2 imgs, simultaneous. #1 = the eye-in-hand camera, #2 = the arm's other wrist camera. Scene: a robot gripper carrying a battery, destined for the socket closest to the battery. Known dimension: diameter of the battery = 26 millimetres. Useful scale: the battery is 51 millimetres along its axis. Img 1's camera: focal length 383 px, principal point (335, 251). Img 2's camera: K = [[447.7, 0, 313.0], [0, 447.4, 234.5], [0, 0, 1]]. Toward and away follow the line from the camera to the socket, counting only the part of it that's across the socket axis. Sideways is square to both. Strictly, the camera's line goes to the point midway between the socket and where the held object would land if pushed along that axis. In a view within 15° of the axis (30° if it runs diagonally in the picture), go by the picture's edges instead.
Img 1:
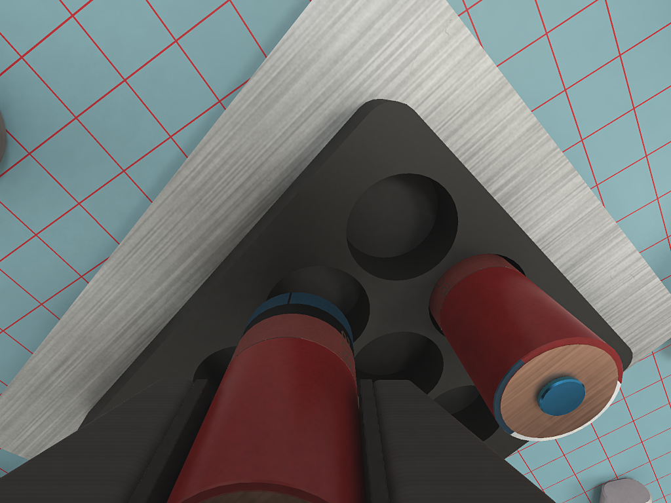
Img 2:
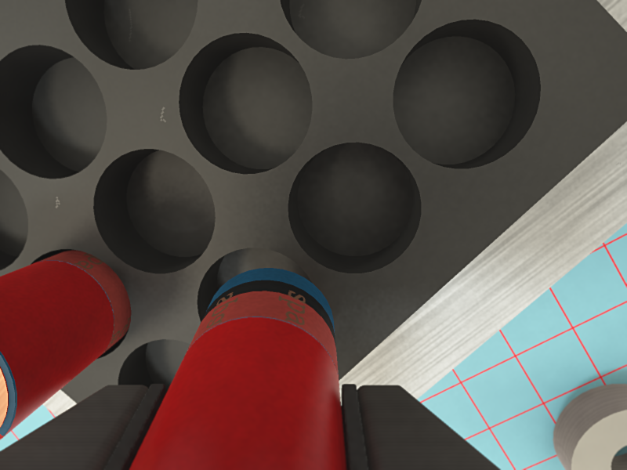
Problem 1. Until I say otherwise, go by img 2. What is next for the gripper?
Swing the battery's back end 7.7 deg to the left and 2.3 deg toward the viewer, pivoting on its leading end. Shift the battery 4.4 mm to the left and 2.9 mm away from the viewer. Then guide it straight in.
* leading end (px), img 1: (298, 341)
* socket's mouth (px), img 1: (317, 313)
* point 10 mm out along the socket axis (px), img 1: (320, 336)
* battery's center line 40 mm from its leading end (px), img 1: (273, 490)
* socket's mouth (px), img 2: (257, 307)
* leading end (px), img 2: (270, 326)
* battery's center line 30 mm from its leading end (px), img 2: (250, 433)
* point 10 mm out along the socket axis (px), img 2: (246, 325)
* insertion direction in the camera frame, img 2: [0.10, -0.21, 0.97]
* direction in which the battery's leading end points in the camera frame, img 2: [0.00, -0.31, 0.95]
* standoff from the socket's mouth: 10.8 mm
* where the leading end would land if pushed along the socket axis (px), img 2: (279, 306)
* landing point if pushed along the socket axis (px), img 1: (298, 316)
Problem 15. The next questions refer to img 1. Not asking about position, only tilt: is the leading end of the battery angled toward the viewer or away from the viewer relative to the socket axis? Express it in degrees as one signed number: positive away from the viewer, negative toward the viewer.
5.8
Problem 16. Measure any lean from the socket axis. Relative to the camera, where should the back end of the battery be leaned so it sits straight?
Away from the camera
